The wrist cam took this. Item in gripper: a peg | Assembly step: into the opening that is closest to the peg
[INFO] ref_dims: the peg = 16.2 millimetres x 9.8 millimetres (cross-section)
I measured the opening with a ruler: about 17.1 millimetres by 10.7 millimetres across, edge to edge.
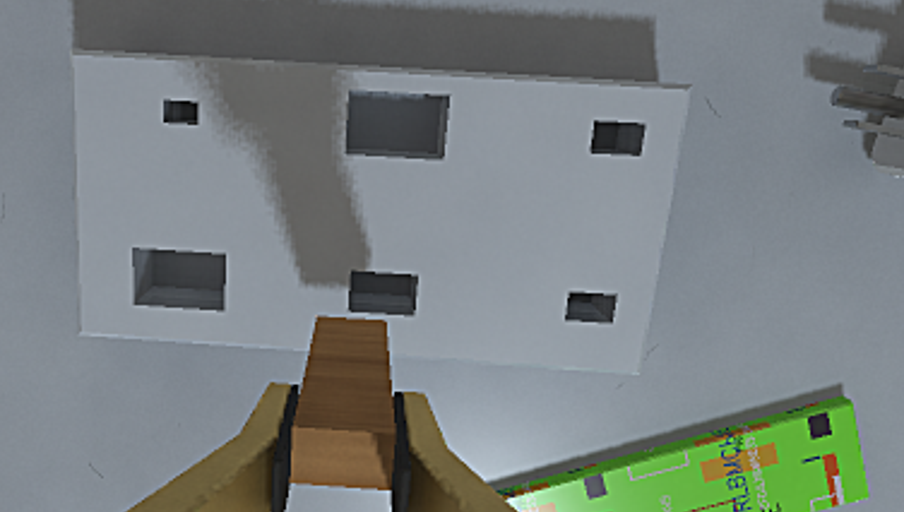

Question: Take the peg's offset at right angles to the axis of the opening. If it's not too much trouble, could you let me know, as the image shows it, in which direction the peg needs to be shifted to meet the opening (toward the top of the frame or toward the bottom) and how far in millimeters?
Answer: Toward the top of the frame, 6.3 mm
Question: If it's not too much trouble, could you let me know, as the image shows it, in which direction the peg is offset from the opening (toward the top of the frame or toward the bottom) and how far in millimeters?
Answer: Toward the bottom of the frame, 6.3 mm
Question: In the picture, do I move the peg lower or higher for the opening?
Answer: Move it higher in the picture.
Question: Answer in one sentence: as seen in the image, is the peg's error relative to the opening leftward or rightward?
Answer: Its error is leftward.
